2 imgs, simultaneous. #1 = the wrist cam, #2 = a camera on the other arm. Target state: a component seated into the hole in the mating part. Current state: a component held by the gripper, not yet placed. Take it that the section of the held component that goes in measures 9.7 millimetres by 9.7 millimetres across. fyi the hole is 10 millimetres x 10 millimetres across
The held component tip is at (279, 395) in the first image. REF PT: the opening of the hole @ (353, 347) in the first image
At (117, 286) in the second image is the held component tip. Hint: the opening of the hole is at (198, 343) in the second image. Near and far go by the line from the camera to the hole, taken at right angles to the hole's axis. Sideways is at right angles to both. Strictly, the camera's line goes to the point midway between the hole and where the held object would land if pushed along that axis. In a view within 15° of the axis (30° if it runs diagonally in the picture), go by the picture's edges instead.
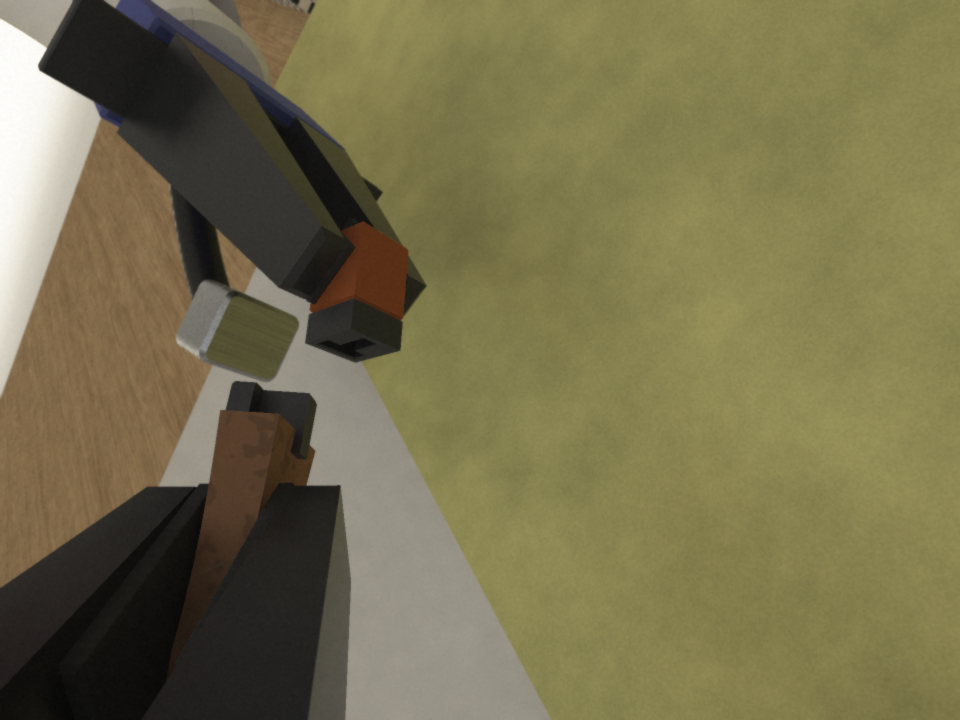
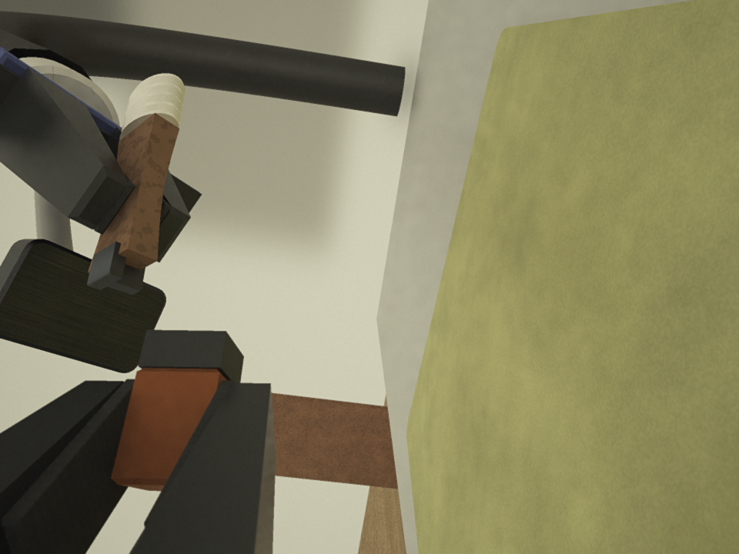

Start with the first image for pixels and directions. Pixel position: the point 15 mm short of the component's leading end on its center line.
(257, 503)
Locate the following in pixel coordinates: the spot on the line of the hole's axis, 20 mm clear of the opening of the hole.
(342, 445)
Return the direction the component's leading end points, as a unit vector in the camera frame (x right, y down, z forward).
[0.08, -0.92, 0.39]
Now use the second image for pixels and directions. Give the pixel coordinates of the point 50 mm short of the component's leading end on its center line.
(150, 127)
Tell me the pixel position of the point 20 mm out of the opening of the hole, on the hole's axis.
(216, 248)
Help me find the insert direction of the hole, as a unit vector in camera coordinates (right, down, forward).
[-0.02, 0.89, -0.46]
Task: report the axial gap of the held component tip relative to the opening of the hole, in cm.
2.1 cm
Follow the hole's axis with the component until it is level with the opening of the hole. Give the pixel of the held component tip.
(93, 373)
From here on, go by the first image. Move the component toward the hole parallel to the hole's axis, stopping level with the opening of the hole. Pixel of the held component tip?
(299, 262)
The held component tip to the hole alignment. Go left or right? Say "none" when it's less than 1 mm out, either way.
right
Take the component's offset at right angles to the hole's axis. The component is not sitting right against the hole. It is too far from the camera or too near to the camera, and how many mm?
Too near to the camera, by 33 mm.
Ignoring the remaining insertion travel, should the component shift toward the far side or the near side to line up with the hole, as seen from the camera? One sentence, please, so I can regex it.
It should shift toward the far side.
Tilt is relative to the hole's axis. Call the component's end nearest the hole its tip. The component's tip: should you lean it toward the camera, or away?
toward
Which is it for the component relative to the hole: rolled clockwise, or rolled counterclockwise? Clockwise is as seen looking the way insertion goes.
clockwise
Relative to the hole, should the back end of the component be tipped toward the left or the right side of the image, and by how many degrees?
Toward the right side, 3 degrees
